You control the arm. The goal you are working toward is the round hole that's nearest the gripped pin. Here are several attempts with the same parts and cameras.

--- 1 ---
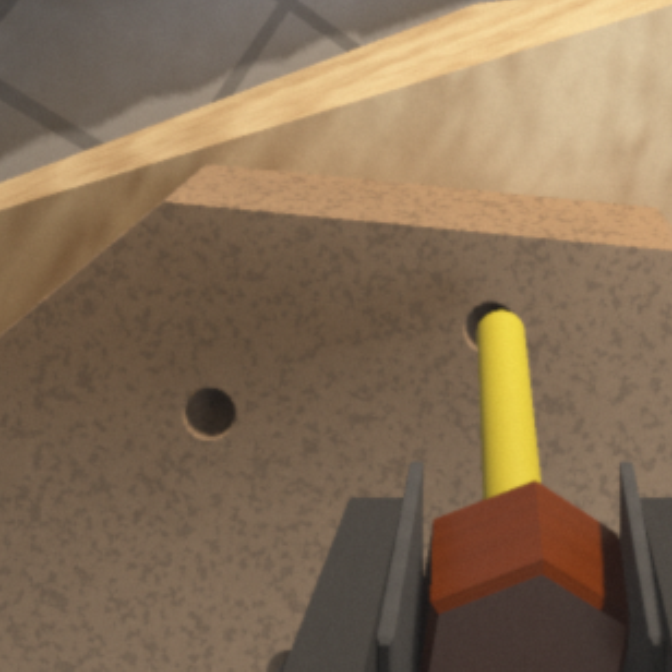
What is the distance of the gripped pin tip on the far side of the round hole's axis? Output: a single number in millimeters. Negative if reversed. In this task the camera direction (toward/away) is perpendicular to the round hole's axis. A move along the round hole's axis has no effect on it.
-4.3
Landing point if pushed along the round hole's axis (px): [502, 286]

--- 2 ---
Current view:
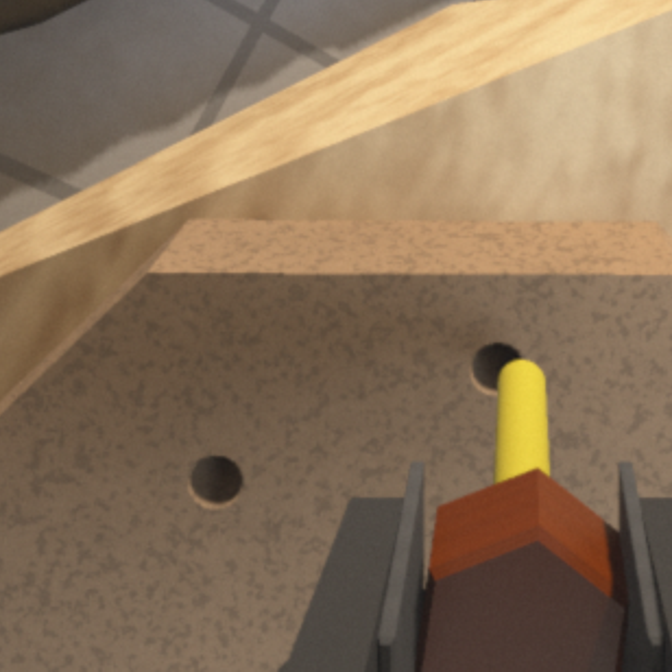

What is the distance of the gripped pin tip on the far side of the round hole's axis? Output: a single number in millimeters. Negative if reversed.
-2.6
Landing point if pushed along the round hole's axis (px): [518, 342]

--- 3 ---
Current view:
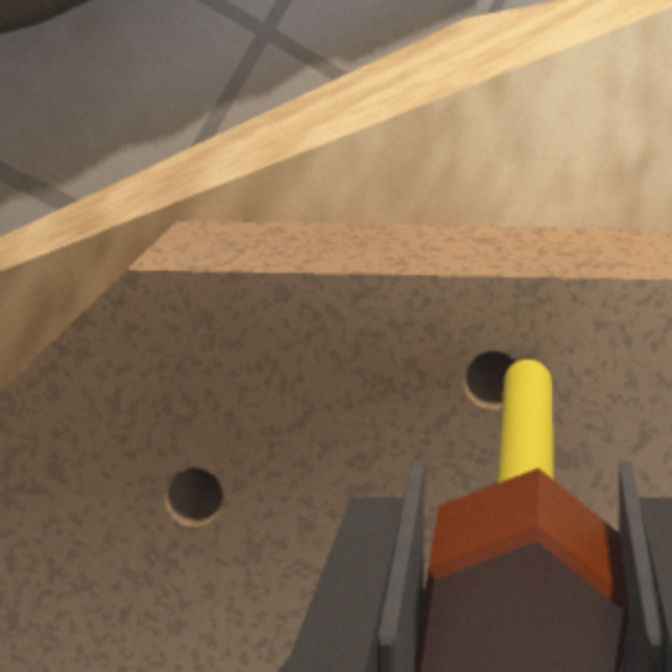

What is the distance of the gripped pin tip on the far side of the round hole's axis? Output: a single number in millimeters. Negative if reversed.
-0.5
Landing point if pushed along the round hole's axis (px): [527, 374]

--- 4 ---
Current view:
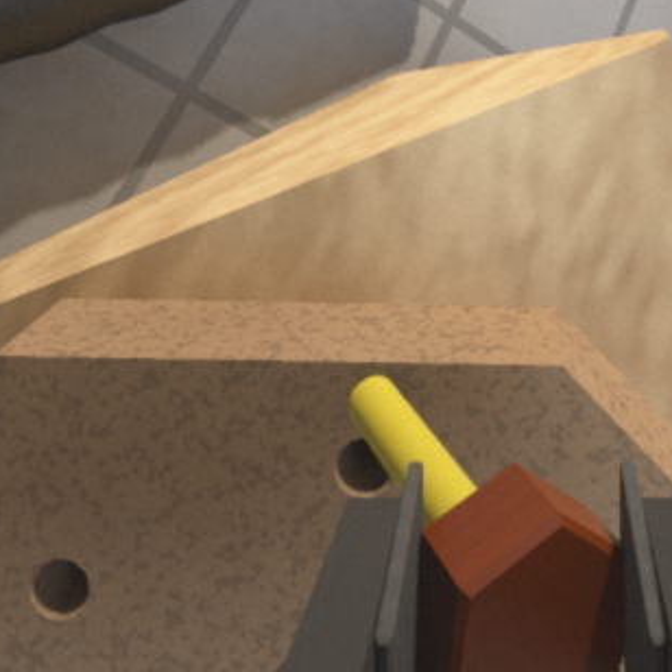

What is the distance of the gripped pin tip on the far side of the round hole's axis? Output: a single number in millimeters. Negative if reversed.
-7.7
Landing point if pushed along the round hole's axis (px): [377, 383]

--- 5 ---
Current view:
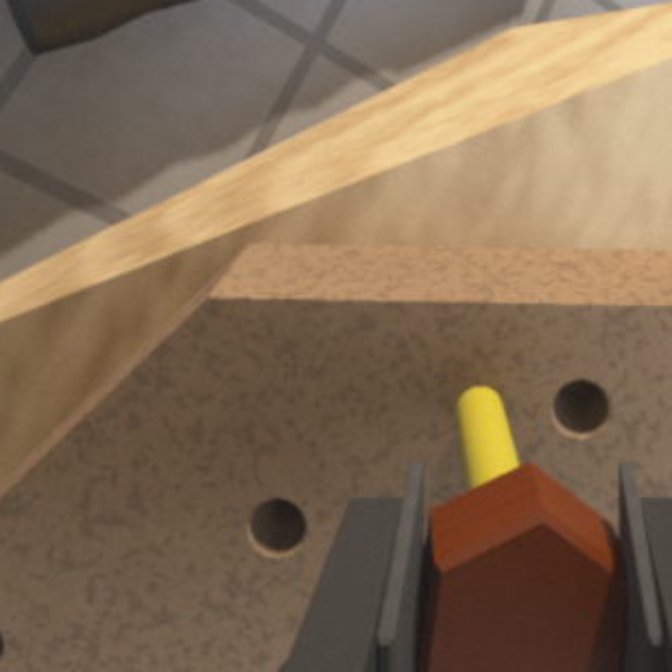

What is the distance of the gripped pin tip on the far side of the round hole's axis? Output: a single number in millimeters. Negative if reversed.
-0.2
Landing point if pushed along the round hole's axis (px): [479, 408]

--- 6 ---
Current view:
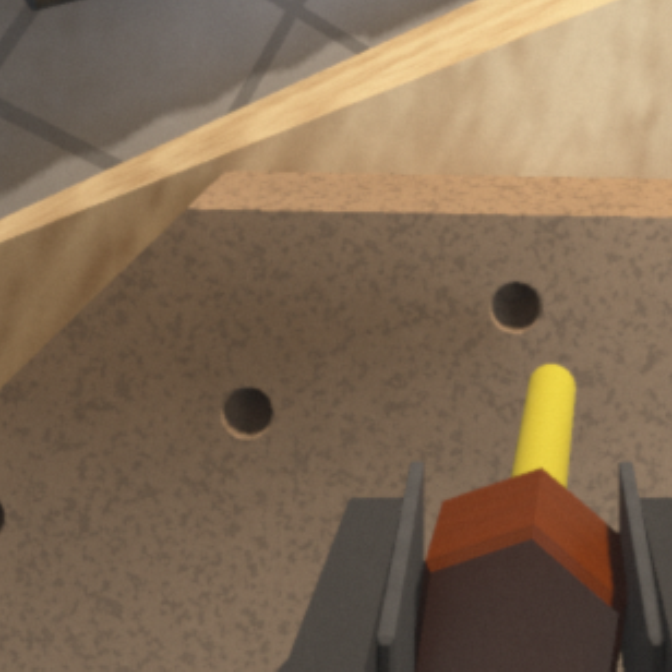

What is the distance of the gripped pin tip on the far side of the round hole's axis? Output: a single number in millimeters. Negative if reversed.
2.3
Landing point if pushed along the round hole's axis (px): [548, 328]

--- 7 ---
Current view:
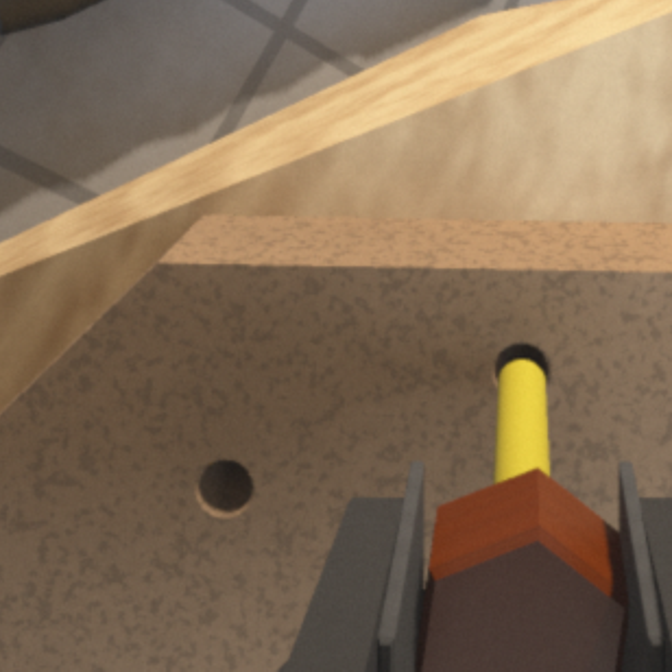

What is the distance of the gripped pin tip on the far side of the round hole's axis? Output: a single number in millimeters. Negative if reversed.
0.0
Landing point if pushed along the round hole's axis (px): [521, 371]

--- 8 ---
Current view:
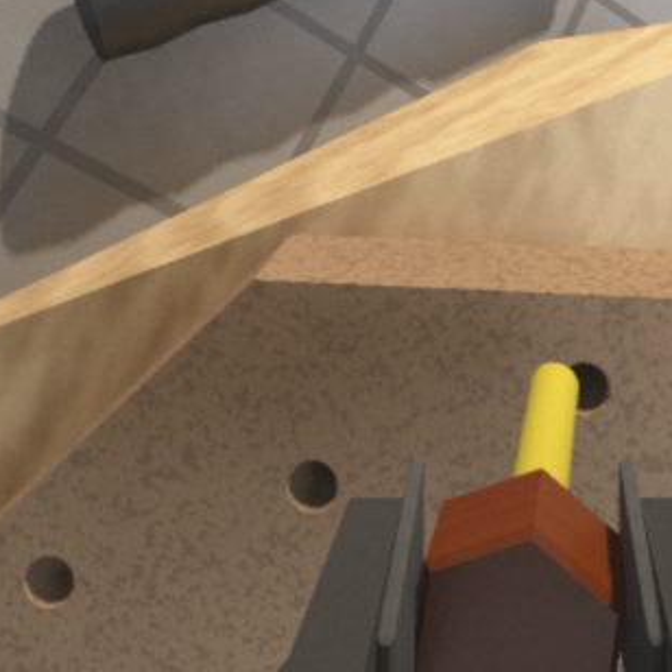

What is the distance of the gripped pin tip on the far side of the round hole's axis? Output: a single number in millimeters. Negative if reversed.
-5.3
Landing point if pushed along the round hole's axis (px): [556, 335]
